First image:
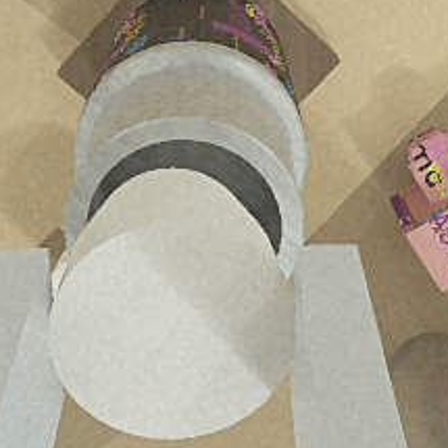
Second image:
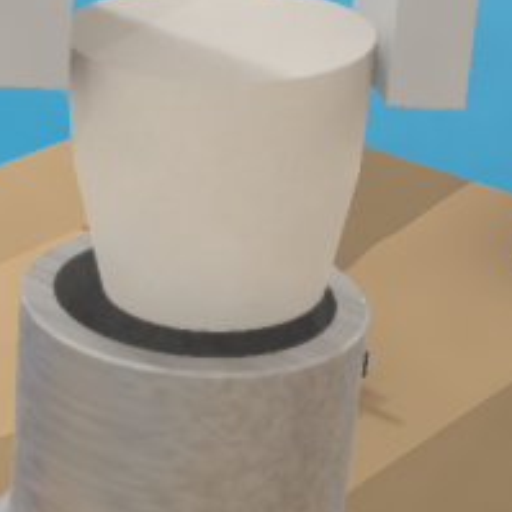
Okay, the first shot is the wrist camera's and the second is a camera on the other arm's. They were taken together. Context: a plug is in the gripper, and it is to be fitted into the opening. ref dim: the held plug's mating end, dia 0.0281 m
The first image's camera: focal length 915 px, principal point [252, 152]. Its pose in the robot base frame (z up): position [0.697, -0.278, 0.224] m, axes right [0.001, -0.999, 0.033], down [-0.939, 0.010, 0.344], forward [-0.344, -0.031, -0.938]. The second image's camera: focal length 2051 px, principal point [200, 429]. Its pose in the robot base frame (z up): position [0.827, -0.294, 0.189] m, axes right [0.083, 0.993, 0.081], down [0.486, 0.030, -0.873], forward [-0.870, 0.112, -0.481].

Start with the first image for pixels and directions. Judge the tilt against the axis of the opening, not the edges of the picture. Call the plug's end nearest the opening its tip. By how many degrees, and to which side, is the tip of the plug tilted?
4° to the left
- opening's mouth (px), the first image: [184, 231]
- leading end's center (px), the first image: [171, 239]
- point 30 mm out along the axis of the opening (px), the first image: [175, 341]
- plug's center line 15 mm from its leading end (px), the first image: [173, 289]
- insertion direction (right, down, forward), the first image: [-0.03, -0.34, 0.94]
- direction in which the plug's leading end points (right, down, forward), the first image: [-0.10, -0.35, 0.93]
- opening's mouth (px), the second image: [195, 293]
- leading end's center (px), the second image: [213, 282]
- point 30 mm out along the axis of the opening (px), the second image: [220, 4]
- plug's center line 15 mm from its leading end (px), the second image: [217, 142]
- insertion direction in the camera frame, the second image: [-0.08, 0.87, 0.48]
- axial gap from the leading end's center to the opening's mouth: 0.9 mm
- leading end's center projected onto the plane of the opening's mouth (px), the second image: [213, 290]
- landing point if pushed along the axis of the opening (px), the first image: [172, 237]
